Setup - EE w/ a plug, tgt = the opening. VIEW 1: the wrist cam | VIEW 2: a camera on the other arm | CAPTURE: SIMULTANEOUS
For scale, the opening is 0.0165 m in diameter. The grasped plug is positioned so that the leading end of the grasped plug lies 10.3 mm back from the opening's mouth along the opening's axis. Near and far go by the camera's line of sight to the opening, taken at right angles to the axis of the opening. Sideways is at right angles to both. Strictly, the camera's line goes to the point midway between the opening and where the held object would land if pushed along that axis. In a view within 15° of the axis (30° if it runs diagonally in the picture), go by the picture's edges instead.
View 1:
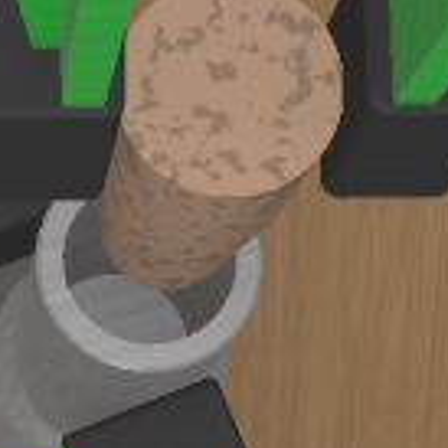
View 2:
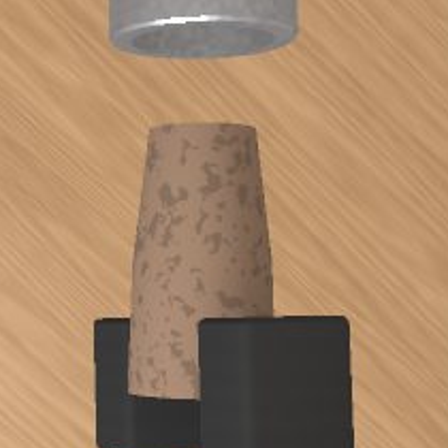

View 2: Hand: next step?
It's lined up and straight, so guide it straight in.
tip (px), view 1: (167, 222)
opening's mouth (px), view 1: (149, 259)
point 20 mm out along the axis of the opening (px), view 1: (181, 183)
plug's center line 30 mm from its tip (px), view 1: (228, 86)
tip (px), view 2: (202, 129)
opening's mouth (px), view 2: (202, 41)
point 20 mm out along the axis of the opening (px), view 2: (203, 213)
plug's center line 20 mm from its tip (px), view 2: (201, 303)
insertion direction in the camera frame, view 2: [0.00, -1.00, 0.06]
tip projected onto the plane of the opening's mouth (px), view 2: (201, 41)
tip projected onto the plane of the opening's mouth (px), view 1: (151, 259)
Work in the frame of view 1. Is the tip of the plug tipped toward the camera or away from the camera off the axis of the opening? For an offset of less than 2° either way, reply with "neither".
neither
